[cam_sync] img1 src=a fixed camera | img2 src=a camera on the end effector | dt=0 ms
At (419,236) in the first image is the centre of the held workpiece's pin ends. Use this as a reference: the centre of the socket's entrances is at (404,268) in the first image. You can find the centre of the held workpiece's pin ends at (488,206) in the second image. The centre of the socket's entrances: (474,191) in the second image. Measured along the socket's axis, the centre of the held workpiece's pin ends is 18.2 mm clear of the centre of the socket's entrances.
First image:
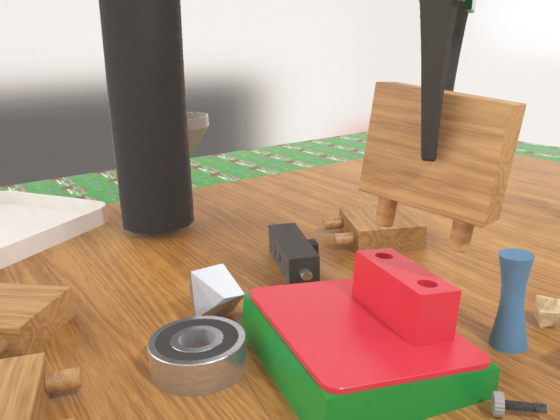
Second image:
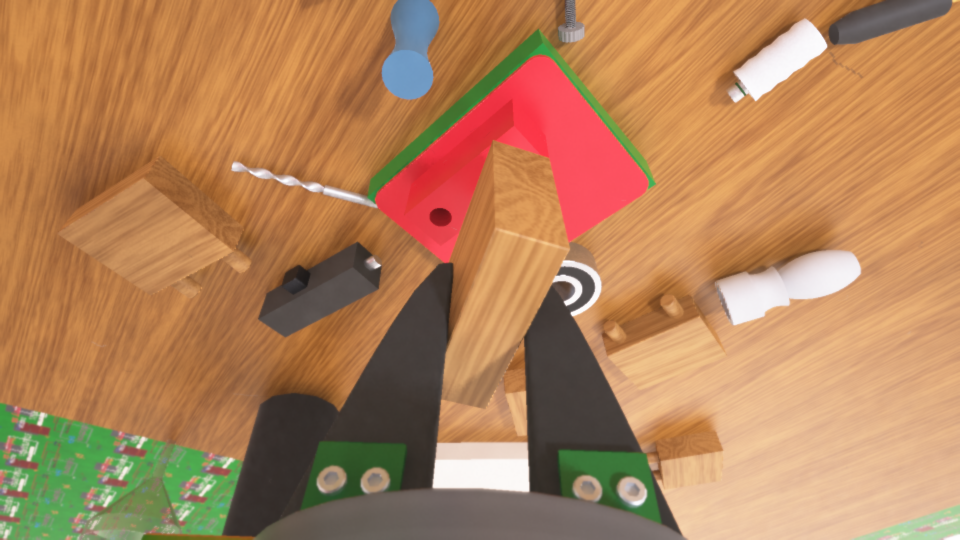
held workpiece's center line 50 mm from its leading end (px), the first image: (442,122)
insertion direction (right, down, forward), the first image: [-0.06, 0.96, 0.27]
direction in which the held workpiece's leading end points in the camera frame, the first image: [-0.11, 0.95, 0.30]
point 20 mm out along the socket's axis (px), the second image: (472,222)
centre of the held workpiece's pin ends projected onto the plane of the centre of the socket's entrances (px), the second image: (489,178)
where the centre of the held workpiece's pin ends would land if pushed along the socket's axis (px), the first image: (414,275)
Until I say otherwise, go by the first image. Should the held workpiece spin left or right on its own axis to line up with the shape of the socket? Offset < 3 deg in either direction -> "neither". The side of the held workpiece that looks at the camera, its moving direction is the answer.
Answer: left
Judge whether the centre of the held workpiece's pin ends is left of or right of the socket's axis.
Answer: right
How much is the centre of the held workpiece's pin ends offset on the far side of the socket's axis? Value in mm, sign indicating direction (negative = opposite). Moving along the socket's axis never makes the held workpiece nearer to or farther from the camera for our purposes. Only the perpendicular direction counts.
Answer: -6.3
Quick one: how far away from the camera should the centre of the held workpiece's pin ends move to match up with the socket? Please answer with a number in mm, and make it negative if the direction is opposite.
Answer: 6.3
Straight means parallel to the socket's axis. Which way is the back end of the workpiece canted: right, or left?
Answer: It's canted right.
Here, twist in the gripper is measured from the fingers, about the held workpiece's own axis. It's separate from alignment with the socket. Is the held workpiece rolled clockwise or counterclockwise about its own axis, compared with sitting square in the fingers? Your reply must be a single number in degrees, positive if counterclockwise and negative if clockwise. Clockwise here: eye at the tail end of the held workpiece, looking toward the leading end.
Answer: -17
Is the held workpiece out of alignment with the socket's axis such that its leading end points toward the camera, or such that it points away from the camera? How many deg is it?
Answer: away, 1 deg
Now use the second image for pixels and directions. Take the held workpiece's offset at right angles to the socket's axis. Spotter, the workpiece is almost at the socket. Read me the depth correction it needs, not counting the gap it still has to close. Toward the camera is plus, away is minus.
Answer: -5.7 mm
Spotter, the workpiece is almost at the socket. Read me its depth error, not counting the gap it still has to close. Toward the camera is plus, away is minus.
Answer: +5.7 mm
